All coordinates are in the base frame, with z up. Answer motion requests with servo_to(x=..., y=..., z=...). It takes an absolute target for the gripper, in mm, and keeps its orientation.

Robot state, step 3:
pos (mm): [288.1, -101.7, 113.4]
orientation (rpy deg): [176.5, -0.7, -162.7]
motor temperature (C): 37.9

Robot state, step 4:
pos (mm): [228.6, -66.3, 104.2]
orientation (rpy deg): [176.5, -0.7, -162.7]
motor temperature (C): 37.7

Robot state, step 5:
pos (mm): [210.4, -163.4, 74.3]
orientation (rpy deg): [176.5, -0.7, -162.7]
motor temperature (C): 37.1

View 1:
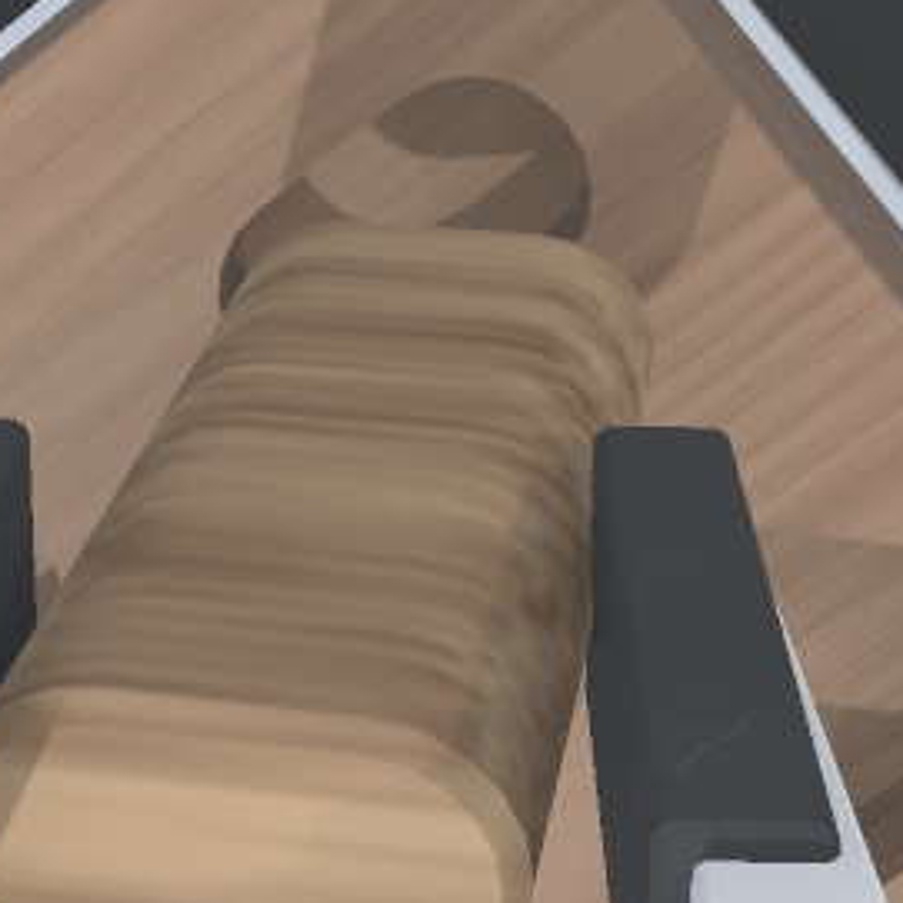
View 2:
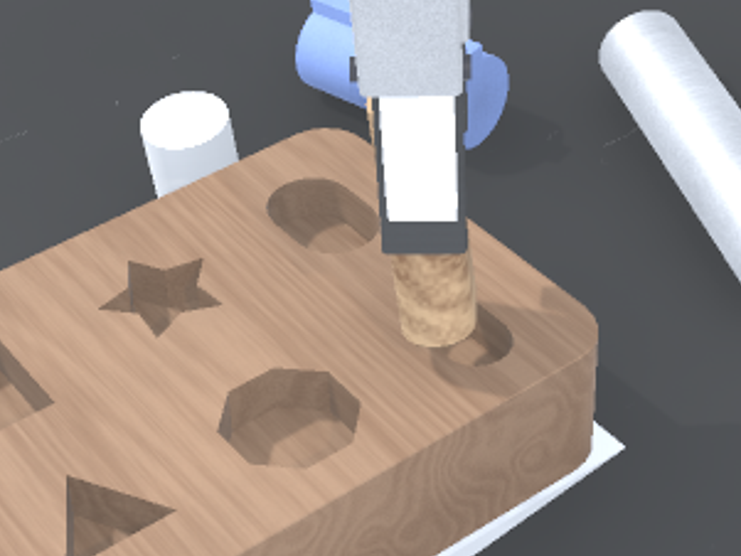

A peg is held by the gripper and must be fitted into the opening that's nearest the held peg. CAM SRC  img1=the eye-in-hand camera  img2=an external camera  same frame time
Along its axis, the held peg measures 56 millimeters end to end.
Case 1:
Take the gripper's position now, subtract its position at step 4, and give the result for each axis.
[-18.2, -97.1, -29.9]
